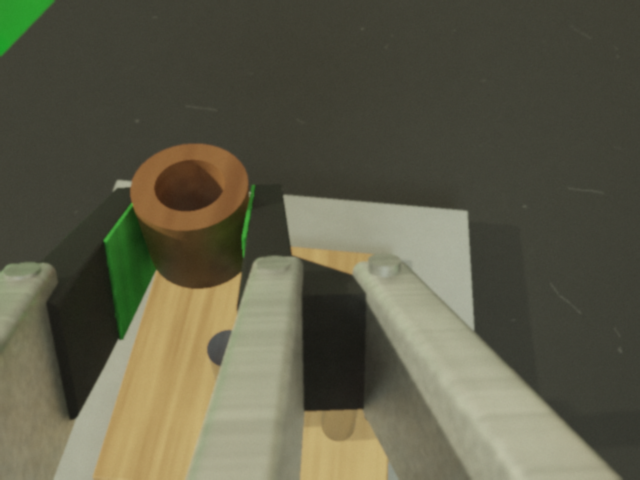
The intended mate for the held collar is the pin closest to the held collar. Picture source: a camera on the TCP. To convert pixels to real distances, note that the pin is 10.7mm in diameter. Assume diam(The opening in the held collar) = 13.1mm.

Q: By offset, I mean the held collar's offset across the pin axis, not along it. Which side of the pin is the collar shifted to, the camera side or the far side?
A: The far side, 4.8 mm.
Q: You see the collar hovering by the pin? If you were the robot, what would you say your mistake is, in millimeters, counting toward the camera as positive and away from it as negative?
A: -4.8 mm
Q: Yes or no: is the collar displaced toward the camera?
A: No
